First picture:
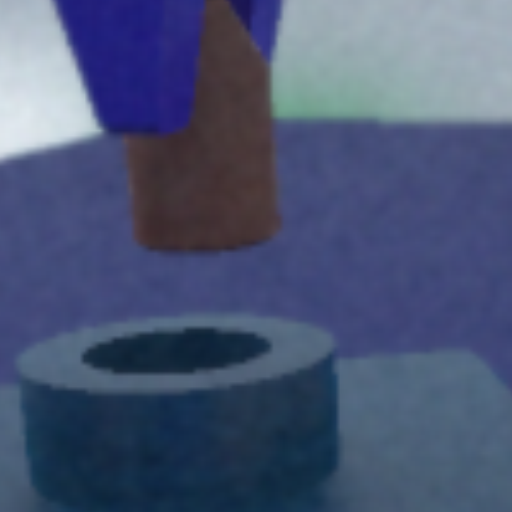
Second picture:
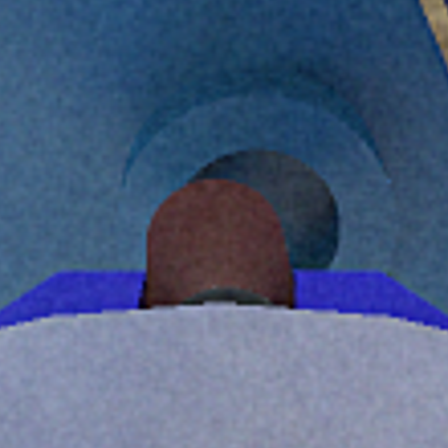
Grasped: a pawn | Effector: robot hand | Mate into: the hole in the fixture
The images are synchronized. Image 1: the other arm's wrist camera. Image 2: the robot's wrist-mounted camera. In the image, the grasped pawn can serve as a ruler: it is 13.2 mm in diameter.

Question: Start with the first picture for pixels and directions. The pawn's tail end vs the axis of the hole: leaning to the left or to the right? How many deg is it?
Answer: 0.9° left

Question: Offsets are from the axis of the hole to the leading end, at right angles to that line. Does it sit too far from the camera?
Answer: Yes.

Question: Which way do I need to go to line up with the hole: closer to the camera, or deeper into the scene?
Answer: Closer to the camera.

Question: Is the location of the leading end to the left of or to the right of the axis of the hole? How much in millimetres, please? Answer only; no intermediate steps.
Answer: 4 mm right

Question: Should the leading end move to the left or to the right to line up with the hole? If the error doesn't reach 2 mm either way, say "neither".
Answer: left
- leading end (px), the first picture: [208, 238]
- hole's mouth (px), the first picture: [176, 350]
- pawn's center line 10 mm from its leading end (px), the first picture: [198, 123]
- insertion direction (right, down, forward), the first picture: [0.05, 0.93, 0.38]
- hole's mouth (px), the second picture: [256, 229]
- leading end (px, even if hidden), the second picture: [214, 242]
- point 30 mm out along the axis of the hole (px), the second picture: [264, 359]
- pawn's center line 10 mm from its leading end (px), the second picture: [218, 283]
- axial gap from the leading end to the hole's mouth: 9 mm
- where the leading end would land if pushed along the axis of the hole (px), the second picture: [215, 208]
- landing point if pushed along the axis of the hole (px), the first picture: [215, 340]
